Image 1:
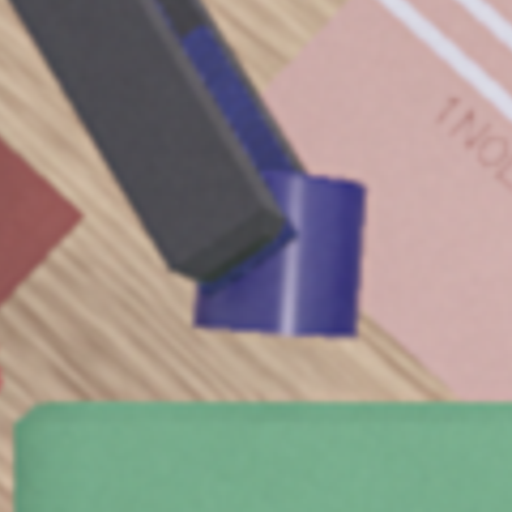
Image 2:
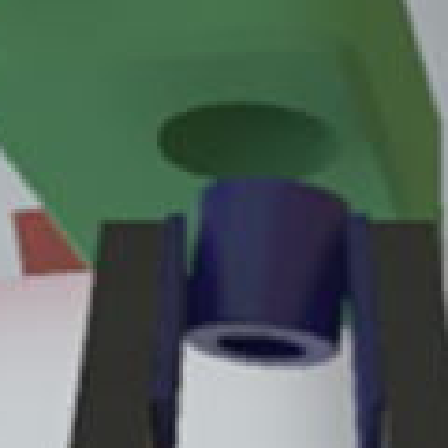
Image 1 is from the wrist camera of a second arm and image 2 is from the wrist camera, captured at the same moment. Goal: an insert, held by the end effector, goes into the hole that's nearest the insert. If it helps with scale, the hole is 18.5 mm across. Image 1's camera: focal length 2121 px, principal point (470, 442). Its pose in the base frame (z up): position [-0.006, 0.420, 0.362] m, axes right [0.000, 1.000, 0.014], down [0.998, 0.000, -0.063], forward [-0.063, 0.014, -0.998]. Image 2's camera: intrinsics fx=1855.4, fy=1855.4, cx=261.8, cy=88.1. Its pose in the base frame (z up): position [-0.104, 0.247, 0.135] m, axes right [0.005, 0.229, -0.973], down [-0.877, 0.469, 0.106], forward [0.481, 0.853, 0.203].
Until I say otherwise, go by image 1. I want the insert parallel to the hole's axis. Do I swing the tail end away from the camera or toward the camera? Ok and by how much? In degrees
away, 5°
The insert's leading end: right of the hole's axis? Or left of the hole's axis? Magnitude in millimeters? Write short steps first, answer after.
Leading end at (275, 334), hole at (288, 415)
Gap along the axis ≈ 7.5 mm
Pushed straight in, it lands at (275, 416)
Its miss has a component of 13.6 px left
Scale that way ≈ 11.23 px/mm
Offset = 13.6 / 11.23 = 1.2 mm
Answer: left, 1.2 mm
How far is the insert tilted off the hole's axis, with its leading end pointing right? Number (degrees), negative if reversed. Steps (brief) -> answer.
Leading end at (275, 334)
10 mm back along its center line: (282, 223)
If it were straight, that would be at (275, 223)
The difference has a component of 6.9 px right
At about 11.12 px/mm, that's 6.9 / 11.12 = 0.6 mm
Its tail end leans asin(0.6 / 10) = 3° that way, so its leading end points left
Answer: -3
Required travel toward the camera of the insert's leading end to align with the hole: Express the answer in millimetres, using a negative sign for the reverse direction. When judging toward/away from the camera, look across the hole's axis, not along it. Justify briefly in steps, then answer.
Image 1: leading end at (275, 334), hole at (288, 415)
Image 2: leading end at (276, 205), hole at (248, 145)
Let g be the gap along the axis, d the offset away from image 1's camera, and s the offset to the right in image 1
s ≈ -1.2 mm
In image 1 it looks 7.3 mm out along the axis: 1.0 g - 0.04 d = 7.3
In image 2 it looks 2.9 mm across the axis (right is positive): 0.95 d + 0.33 s = 2.9
Solving: g = 7.4 mm, d = 3.5 mm
Answer: 3.5
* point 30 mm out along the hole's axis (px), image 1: (289, 78)
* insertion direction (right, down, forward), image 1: [0.00, 1.00, -0.03]
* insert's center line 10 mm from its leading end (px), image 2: (265, 304)
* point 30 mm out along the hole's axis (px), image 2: (235, 437)
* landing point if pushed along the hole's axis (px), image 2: (278, 135)
